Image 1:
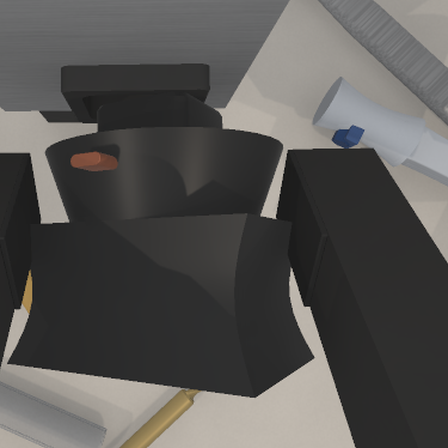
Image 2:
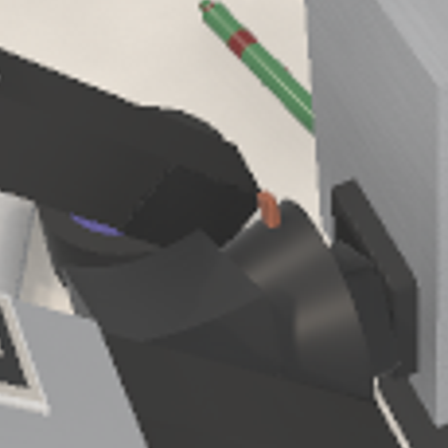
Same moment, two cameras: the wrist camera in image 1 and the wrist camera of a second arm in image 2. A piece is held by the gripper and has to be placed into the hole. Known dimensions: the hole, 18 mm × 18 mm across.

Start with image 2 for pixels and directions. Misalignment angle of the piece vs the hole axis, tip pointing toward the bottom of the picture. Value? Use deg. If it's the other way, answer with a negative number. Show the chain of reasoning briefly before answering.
Tip at [370, 303]
20 mm back along its center line: [251, 344]
If it were straight, that would be at [252, 348]
The difference has a component of 3.4 px toward the top of the picture
At about 6.61 px/mm, that's 3.4 / 6.61 = 0.5 mm
Its rear end leans asin(0.5 / 20) = 1° that way, so its tip points toward the bottom of the picture
Answer: 1
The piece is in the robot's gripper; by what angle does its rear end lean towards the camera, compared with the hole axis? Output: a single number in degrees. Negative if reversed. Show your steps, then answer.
If it were straight, the piece would be seen about 76° from end-on
It's seen about 75° from end-on
Its rear end leans 76 - 75 = 1° nearer to the camera, so its tip points further from the camera
Answer: 1
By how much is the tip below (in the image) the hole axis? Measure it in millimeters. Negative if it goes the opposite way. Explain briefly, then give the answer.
Tip at [370, 303], hole at [362, 284]
Gap along the axis ≈ 0.5 mm
Pushed straight in, it lands at [373, 301]
Its miss has a component of 20.2 px toward the bottom of the picture
Scale that way ≈ 6.38 px/mm
Offset = 20.2 / 6.38 = 3.2 mm
Answer: 3.2
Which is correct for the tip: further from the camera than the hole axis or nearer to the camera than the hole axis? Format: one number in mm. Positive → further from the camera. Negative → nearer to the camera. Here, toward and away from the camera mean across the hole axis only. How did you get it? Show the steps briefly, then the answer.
Image 2: tip at [370, 303], hole at [362, 284]
Image 1: tip at [161, 110], hole at [136, 108]
Let g be the gap along the axis, d the offset away from image 2's camera, and s the offset downward in image 2
s ≈ 3.2 mm
In image 2 it looks -0.3 mm out along the axis: 0.97 g + 0.24 d = -0.3
In image 1 it looks 4.4 mm across the axis (right is positive): -0.58 d + 0.81 s = 4.4
Solving: g = 0.5 mm, d = -3.1 mm
Answer: -3.1
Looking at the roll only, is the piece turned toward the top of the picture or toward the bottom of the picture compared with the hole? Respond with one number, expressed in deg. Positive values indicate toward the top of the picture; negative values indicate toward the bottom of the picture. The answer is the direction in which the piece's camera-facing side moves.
31
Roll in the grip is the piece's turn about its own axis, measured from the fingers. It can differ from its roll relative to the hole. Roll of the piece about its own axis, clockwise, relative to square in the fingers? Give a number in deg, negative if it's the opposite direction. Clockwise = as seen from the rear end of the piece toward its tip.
-31
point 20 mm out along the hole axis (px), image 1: [137, 219]
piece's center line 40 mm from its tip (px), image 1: [163, 343]
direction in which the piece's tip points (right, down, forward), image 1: [0.00, -0.98, 0.18]
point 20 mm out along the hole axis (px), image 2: [245, 328]
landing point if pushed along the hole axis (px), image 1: [161, 107]
